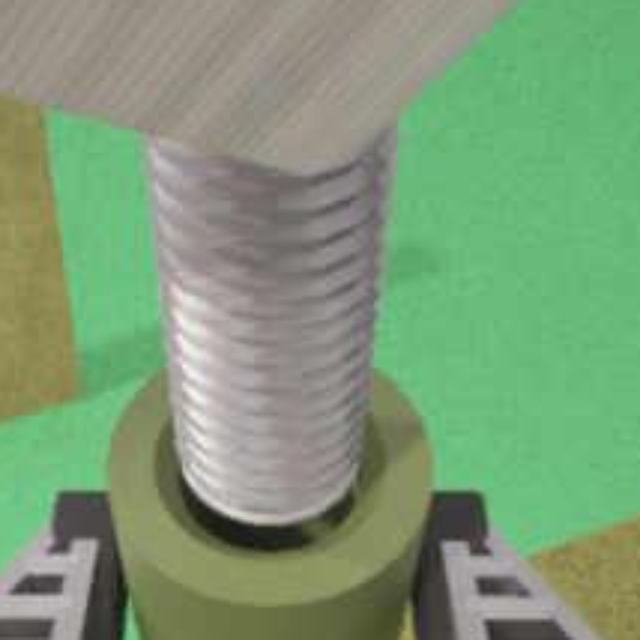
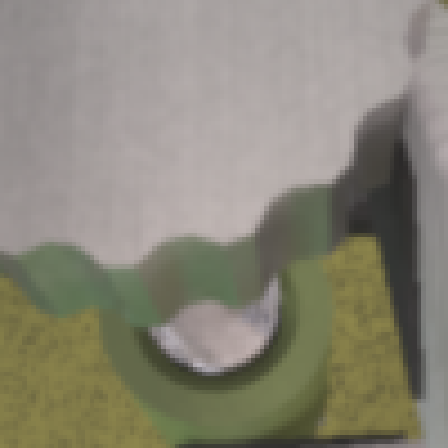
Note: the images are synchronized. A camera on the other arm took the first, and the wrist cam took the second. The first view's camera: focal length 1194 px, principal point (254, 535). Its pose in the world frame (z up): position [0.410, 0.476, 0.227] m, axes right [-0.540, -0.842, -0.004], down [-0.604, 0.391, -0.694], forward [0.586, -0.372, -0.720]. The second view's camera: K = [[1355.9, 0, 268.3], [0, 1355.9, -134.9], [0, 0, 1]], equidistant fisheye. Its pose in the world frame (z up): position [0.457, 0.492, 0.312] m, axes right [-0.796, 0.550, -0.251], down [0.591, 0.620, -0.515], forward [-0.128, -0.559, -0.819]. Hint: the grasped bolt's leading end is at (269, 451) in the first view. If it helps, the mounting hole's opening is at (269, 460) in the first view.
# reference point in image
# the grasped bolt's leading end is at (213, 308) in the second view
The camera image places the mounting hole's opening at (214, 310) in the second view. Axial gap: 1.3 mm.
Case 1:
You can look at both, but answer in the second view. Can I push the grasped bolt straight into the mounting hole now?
Yes. It's lined up and straight, so slide it straight in.
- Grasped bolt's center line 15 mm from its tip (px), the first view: (270, 336)
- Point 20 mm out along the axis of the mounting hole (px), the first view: (270, 302)
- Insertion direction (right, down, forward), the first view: [0.01, 0.52, 0.86]
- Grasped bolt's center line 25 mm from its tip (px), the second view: (197, 251)
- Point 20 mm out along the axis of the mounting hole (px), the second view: (202, 267)
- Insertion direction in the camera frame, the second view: [0.03, 0.53, 0.84]
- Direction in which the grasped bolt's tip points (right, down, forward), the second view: [0.03, 0.53, 0.84]
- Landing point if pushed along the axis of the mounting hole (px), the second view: (214, 310)
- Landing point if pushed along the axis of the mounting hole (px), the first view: (269, 460)
